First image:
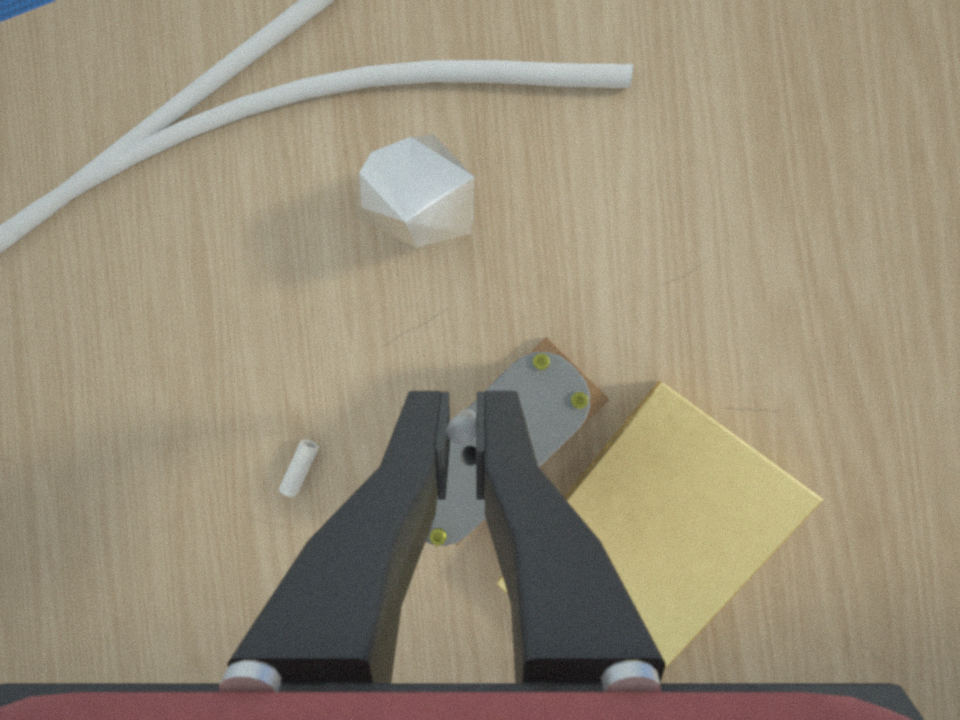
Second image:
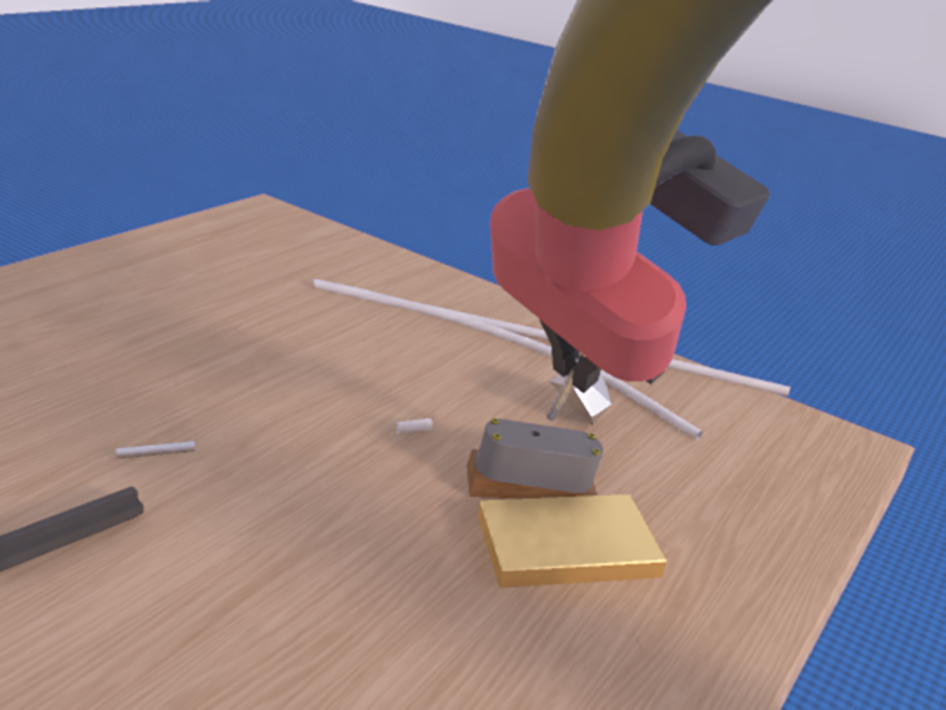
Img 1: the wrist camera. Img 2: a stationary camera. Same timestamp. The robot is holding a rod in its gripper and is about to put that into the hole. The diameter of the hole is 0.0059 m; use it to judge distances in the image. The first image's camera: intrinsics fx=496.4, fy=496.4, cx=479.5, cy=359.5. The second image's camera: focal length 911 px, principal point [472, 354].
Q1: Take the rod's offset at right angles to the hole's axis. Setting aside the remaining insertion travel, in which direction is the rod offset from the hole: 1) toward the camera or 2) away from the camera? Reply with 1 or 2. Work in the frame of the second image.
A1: 2
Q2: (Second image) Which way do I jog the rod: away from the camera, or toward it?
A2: toward
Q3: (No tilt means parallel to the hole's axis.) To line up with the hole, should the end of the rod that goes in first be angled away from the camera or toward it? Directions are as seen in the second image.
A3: toward
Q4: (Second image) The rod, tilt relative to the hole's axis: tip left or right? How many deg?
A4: left, 9 degrees
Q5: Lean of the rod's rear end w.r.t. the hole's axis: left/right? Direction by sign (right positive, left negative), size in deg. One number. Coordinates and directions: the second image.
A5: 9
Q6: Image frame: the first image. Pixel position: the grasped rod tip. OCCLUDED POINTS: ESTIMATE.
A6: [467, 419]
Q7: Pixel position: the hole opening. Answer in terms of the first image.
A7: [470, 455]
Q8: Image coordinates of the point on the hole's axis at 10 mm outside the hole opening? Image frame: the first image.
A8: [462, 460]
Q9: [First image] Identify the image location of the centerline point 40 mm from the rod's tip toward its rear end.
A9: [461, 430]
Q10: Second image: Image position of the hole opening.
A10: [534, 433]
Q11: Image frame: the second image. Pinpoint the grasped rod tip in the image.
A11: [550, 417]
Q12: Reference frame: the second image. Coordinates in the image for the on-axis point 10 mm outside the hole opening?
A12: [539, 418]
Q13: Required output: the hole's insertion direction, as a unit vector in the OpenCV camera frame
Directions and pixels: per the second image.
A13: [-0.22, 0.86, 0.47]
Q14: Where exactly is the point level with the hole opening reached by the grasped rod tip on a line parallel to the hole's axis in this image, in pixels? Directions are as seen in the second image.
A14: [547, 428]
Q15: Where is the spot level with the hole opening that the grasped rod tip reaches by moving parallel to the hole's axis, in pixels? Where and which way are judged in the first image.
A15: [472, 418]
